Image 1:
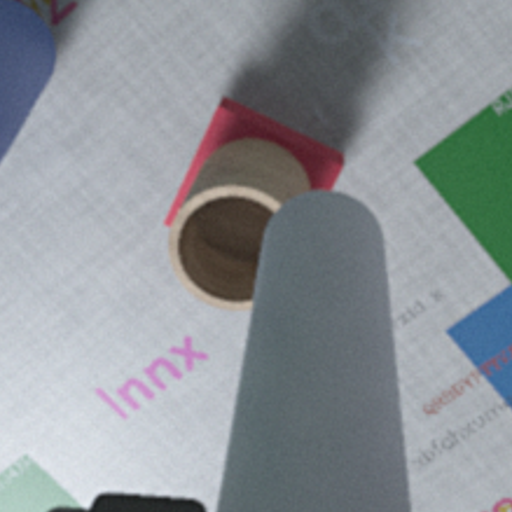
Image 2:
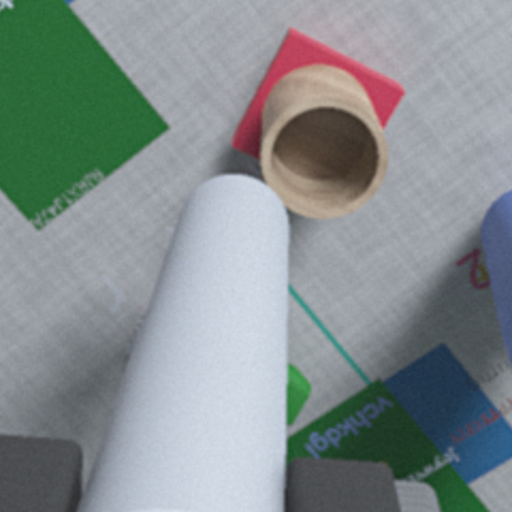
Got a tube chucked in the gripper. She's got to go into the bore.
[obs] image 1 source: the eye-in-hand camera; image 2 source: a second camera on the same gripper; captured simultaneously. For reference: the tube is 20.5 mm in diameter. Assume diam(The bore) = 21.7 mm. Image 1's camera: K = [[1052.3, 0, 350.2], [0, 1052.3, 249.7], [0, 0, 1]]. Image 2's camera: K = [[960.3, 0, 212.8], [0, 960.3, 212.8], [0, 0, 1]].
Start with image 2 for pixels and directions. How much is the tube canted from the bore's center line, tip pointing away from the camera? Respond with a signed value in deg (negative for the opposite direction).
1.3
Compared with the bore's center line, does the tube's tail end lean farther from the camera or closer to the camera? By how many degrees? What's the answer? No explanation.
Closer, 1.3°
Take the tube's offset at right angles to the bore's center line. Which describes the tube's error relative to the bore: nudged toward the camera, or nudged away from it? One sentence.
It's nudged away from the camera.
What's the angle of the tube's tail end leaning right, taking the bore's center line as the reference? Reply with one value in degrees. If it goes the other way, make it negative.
-1.4
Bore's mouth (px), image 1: (235, 250)
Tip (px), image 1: (323, 247)
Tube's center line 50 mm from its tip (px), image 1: (318, 401)
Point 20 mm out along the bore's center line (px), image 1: (221, 293)
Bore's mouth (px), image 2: (324, 159)
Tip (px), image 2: (233, 227)
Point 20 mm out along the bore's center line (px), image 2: (330, 191)
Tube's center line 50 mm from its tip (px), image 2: (211, 350)
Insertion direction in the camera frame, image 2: [0.05, -0.34, 0.94]
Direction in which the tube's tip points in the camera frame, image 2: [0.08, -0.32, 0.94]
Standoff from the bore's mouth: 18 mm
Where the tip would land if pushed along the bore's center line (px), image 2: (236, 195)
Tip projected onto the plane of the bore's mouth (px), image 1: (327, 210)
